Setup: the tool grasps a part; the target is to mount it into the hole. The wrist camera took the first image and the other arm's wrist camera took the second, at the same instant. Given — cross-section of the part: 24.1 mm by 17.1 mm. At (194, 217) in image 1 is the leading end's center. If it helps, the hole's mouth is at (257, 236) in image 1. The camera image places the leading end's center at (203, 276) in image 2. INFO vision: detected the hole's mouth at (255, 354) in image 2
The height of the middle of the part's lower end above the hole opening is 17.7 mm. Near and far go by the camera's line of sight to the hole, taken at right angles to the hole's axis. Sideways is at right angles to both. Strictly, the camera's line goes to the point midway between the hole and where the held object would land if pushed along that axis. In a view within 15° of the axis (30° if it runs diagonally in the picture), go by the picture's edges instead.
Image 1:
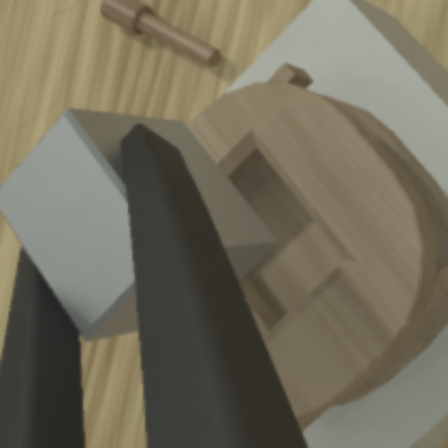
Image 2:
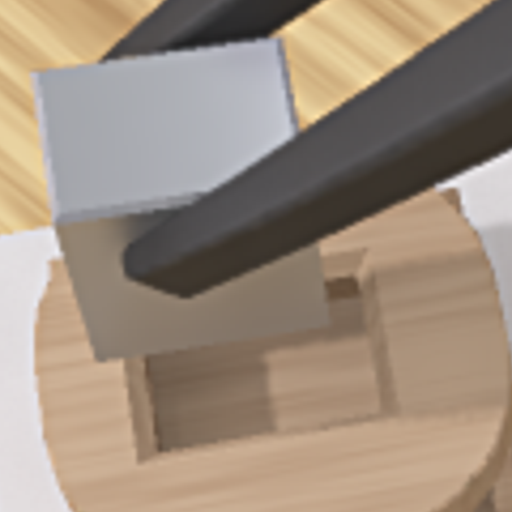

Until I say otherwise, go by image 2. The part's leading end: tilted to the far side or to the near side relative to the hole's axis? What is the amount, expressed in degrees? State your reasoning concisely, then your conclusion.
If it were straight, the part would be seen about 31° from end-on
It's seen about 29° from end-on
Its back end leans 31 - 29 = 2° to the near side, so its leading end points to the far side
=> 2 degrees to the far side
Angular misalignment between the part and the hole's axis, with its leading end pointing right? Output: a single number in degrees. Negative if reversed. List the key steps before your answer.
Leading end at (203, 276)
30 mm back along its center line: (169, 125)
If it were straight, that would be at (150, 121)
The difference has a component of 16.6 px right
At about 10.65 px/mm, that's 16.6 / 10.65 = 1.6 mm
Its back end leans asin(1.6 / 30) = 3° that way, so its leading end points left
=> -3
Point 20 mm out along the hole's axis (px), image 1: (193, 233)
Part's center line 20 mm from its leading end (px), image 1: (118, 220)
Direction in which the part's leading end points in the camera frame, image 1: [0.49, 0.09, 0.87]
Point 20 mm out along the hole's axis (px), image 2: (226, 264)
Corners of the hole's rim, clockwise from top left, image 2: (133, 305), (354, 265), (379, 403), (154, 445)
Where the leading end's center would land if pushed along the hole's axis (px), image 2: (230, 354)
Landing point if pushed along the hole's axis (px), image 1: (250, 221)
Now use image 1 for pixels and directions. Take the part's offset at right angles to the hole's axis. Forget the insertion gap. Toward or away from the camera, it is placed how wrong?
Too far away from the camera
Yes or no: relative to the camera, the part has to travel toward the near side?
Yes
